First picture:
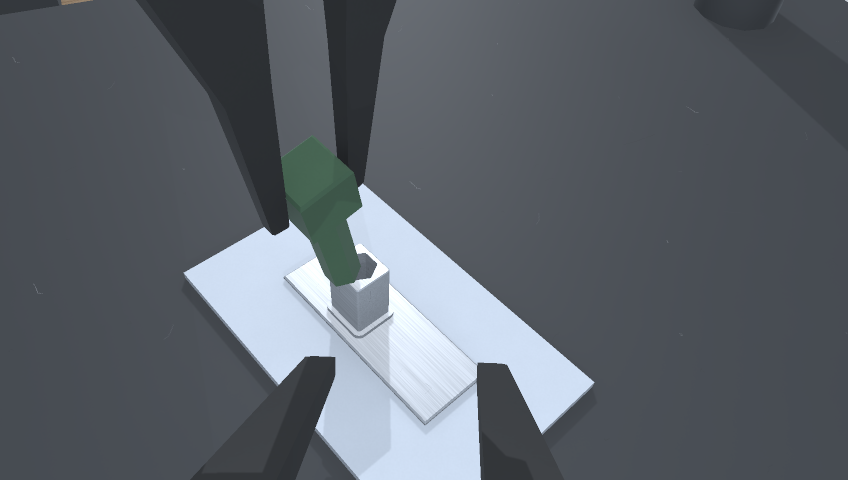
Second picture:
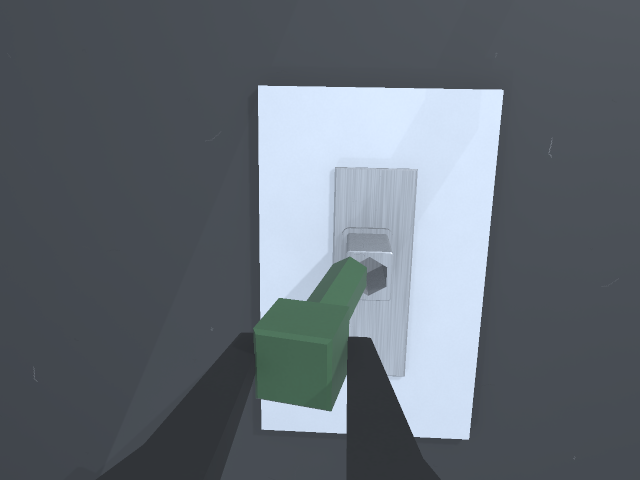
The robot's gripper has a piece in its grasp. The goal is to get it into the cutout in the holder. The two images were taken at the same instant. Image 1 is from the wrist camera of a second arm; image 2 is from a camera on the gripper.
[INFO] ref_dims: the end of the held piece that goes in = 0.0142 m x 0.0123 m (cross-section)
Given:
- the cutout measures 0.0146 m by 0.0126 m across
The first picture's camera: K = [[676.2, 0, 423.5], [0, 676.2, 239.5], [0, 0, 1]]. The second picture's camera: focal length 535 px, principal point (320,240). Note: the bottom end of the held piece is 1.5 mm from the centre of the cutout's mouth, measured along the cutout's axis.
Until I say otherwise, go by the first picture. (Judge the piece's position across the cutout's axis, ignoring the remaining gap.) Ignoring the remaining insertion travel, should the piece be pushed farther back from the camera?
Yes.
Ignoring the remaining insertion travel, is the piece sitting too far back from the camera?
No.
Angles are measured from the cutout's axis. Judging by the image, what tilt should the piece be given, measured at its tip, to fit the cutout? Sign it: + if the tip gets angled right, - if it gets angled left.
-8°
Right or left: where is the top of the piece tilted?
left
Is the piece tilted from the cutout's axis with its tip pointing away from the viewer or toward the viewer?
away
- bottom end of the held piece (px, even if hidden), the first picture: (342,271)
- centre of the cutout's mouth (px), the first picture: (358,266)
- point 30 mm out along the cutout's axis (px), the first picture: (357,213)
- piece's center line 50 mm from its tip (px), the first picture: (316,200)
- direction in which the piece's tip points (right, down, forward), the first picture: [0.06, 0.49, 0.87]
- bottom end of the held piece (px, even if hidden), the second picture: (350,274)
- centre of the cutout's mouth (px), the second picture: (369,276)
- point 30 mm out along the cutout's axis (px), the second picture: (372,307)
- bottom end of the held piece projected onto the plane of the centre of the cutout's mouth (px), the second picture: (350,273)
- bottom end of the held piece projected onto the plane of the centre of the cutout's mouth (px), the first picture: (343,273)
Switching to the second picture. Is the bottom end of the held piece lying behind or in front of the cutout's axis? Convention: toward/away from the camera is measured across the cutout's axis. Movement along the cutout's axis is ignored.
in front
